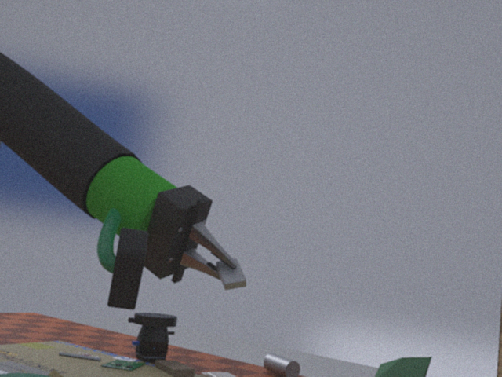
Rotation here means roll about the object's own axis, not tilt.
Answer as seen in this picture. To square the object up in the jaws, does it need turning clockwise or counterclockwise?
clockwise
